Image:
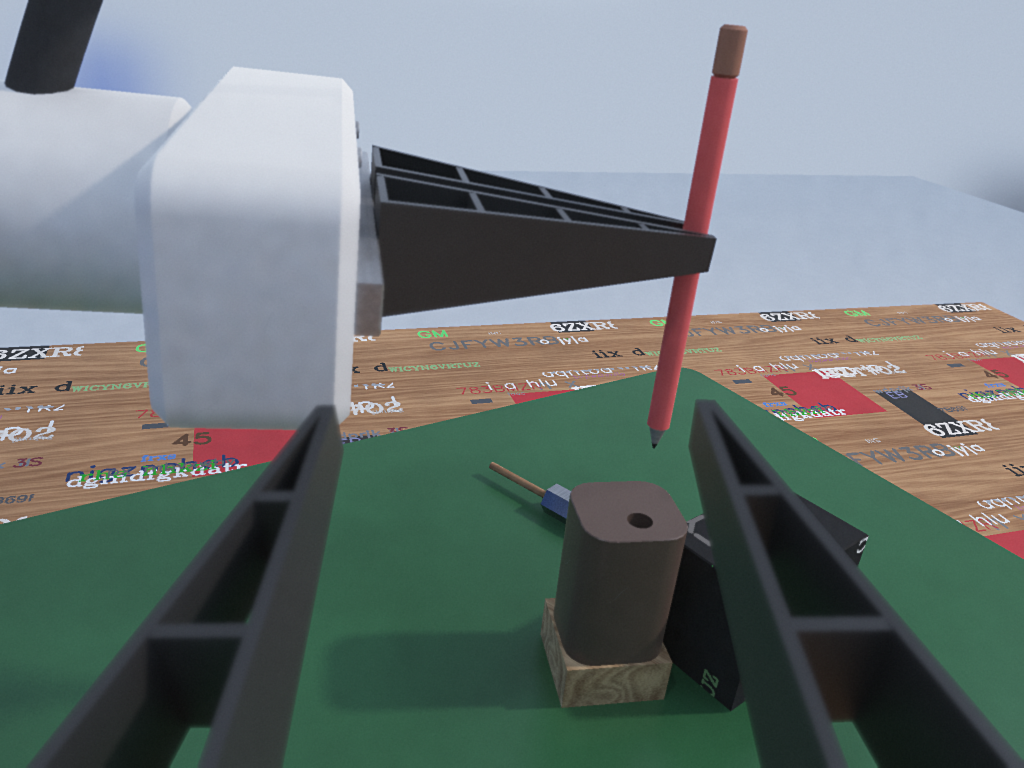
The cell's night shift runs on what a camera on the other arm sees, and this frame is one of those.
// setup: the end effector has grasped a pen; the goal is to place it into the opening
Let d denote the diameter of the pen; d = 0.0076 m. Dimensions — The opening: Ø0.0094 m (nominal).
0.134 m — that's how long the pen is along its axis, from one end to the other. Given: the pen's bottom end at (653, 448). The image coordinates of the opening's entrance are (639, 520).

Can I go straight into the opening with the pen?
Yes. It's lined up and straight, so guide it straight in.

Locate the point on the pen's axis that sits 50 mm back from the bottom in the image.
(679, 313)

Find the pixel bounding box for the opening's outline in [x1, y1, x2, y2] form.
[627, 512, 653, 528]

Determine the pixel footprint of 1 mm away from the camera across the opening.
1.6

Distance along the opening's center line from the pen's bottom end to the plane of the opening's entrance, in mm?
31 mm

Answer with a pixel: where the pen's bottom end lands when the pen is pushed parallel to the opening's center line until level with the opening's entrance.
(639, 520)

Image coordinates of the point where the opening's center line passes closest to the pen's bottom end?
(653, 447)
